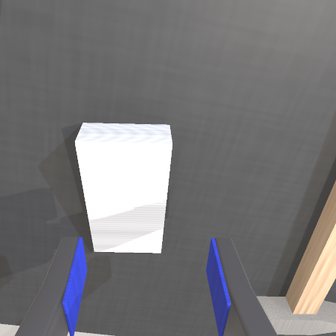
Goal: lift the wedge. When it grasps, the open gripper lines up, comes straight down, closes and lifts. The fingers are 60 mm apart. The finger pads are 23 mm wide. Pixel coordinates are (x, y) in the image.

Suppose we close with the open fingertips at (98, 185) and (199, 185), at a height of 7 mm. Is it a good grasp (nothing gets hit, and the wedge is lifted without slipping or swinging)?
No
